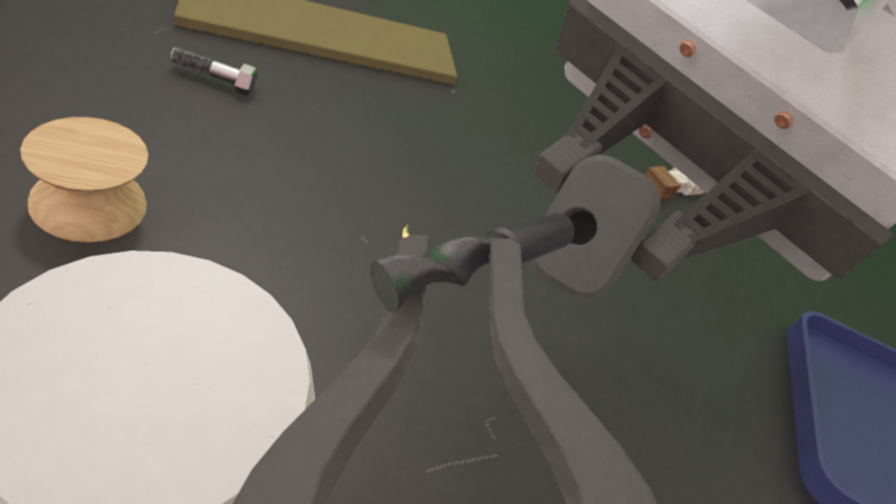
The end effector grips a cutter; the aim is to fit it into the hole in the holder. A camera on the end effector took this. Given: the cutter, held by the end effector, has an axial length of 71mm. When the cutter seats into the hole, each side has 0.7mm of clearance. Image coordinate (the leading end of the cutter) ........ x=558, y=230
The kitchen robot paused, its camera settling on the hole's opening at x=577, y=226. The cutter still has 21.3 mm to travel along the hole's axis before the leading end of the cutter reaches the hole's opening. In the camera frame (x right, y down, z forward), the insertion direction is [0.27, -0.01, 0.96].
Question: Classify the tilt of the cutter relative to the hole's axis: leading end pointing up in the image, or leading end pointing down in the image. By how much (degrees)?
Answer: 8 degrees up
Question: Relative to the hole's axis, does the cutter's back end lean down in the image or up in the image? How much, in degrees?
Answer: 8 degrees down
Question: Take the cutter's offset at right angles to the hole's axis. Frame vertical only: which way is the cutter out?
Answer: Toward the bottom
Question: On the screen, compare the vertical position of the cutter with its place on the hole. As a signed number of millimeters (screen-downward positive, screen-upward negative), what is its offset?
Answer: +1.4 mm
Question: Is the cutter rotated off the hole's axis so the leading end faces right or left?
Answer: right
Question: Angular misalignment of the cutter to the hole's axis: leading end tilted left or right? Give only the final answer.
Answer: right
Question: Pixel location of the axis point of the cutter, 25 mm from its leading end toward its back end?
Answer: x=513, y=244
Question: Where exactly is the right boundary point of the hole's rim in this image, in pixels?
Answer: x=597, y=226
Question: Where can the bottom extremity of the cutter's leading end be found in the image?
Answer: x=559, y=244
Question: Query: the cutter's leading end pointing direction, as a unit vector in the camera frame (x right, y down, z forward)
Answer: [0.51, -0.15, 0.85]
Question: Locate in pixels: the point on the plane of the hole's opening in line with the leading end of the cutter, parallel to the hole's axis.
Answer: x=567, y=231
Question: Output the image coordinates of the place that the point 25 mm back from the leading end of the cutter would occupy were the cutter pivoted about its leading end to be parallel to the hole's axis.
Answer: x=544, y=227
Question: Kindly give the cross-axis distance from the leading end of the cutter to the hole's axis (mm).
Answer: 3.1
